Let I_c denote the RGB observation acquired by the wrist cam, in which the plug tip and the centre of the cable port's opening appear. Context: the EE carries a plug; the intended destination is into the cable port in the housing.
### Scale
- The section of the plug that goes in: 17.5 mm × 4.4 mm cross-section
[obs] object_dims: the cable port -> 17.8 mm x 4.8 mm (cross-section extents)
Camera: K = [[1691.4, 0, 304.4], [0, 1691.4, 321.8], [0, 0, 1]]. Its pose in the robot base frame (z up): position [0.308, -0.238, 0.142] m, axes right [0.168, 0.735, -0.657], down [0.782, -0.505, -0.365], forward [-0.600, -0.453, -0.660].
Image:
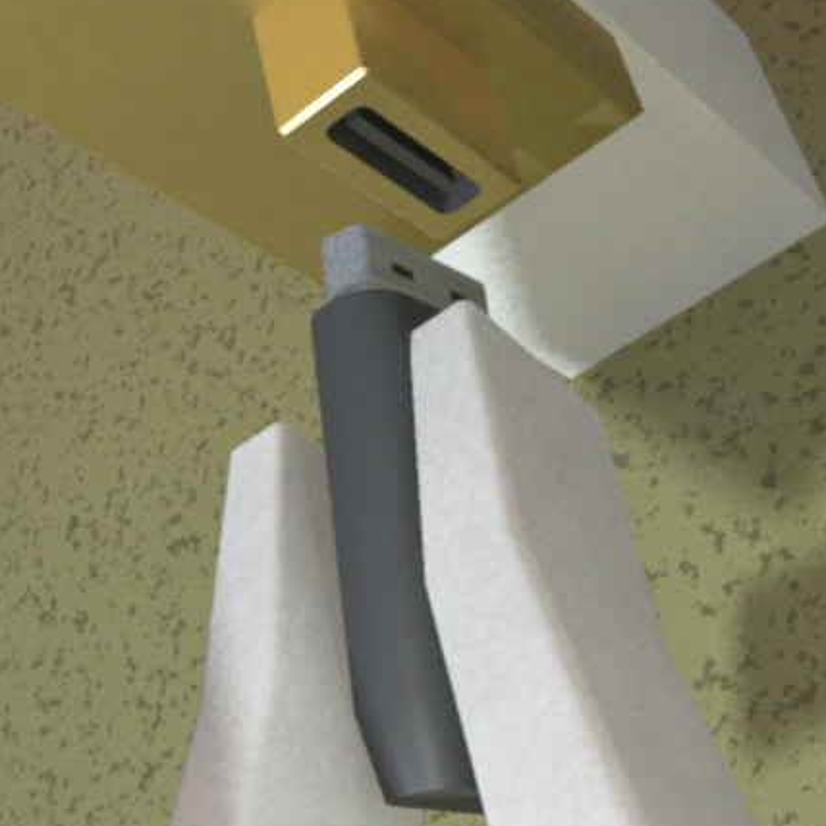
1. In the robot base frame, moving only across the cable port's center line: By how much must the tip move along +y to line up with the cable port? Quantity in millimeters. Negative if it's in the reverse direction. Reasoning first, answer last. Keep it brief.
Move right ≈ 2.3 mm, along [0.00, 0.87, -0.49]
Move to the far side ≈ 5.1 mm, along [0.00, -0.49, -0.87]
y: 2.3 × 0.87 + 5.1 × -0.49 = -0.5 mm
Answer: -0.5
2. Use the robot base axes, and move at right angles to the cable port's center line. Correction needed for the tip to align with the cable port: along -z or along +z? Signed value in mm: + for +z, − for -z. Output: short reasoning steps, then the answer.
Move right ≈ 2.3 mm, along [0.00, 0.87, -0.49]
Move to the far side ≈ 5.1 mm, along [0.00, -0.49, -0.87]
z: 2.3 × -0.49 + 5.1 × -0.87 = -5.6 mm
Answer: -5.6
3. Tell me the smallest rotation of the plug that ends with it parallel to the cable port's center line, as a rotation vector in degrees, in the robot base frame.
[0, -7, 11]
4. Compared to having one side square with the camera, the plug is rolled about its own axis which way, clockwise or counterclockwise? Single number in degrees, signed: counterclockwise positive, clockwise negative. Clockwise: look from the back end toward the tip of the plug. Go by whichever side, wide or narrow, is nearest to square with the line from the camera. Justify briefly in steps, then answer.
Across its tip, its midline runs from [383, 273] to [427, 253]
Square to the camera, that would run from [377, 267] to [432, 259]
So it's rolled about 34° counterclockwise
Answer: 34
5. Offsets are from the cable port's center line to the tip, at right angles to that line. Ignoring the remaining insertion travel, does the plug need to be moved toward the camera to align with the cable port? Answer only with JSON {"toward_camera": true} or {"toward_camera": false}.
{"toward_camera": false}
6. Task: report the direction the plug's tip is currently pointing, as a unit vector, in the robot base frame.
[-0.97, 0.19, 0.12]
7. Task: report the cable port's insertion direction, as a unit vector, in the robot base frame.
[-1.00, 0.00, 0.00]
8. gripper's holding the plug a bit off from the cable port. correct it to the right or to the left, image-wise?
to the right
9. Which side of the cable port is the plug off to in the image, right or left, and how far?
Left, 2.3 mm
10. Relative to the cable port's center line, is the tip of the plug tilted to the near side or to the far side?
Near side
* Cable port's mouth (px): [405, 162]
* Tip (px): [405, 263]
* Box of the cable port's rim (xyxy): [326, 107, 480, 213]
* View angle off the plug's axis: 64°
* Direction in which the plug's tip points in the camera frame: [-0.10, -0.90, 0.42]
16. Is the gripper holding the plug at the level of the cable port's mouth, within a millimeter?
No
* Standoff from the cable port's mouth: 14.8 mm
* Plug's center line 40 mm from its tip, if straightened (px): [528, 724]
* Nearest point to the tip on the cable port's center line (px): [442, 292]
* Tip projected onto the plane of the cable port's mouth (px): [370, 131]
